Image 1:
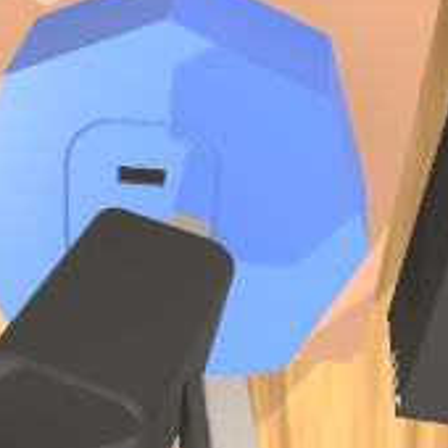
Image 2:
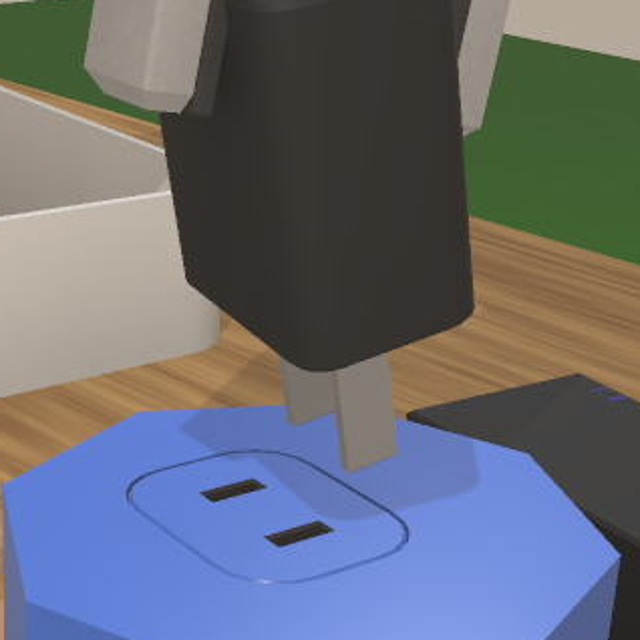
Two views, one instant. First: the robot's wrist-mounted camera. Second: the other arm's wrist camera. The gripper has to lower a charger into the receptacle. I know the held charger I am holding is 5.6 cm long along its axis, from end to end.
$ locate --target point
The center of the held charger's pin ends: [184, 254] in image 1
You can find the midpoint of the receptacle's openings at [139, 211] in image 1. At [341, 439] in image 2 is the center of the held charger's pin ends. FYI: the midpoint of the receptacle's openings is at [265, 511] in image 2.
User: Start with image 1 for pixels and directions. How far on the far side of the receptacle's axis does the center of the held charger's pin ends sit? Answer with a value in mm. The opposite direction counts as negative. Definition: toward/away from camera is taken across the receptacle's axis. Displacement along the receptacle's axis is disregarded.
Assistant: +1

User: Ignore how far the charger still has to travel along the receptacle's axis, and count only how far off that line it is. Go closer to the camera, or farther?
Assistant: Closer.

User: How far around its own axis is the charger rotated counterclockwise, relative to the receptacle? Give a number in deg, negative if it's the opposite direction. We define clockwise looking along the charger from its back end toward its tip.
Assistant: -9

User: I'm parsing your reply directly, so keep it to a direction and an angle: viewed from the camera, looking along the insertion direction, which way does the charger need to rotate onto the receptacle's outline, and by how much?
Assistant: counterclockwise 9°

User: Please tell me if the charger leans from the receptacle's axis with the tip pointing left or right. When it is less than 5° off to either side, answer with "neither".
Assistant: Right

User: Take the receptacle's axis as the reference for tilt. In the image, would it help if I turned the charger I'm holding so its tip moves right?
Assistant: No

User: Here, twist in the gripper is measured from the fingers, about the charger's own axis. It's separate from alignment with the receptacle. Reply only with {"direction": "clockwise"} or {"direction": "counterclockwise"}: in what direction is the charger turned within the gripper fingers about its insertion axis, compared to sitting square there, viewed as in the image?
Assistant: {"direction": "clockwise"}

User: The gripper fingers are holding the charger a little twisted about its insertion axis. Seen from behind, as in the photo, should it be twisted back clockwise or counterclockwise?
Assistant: Counterclockwise

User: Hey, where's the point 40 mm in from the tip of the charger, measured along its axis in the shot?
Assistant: [92, 400]

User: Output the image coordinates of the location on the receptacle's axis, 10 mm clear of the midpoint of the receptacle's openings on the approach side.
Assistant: [131, 242]

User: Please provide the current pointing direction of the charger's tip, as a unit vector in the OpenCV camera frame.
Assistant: [0.38, -0.61, 0.69]

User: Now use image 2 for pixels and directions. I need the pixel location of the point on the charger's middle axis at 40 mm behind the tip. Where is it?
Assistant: [301, 104]

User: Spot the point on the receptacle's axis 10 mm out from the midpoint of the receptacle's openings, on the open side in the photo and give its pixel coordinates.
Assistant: [270, 430]

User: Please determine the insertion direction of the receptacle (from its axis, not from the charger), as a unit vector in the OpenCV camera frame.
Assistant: [-0.05, 0.92, 0.38]

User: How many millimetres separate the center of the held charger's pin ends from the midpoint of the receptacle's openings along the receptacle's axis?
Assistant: 8 mm

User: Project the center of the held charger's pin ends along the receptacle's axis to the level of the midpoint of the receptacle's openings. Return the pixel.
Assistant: [336, 502]

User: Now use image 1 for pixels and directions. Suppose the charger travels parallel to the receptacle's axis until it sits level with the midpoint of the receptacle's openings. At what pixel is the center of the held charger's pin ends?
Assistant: [189, 229]

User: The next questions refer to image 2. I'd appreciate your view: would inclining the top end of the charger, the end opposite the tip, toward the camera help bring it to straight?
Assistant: No

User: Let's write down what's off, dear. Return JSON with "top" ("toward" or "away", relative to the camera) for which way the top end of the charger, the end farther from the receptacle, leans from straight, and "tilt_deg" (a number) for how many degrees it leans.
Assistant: {"top": "toward", "tilt_deg": 7}

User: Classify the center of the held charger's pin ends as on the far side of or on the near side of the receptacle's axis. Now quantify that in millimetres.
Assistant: Far side, 3 mm
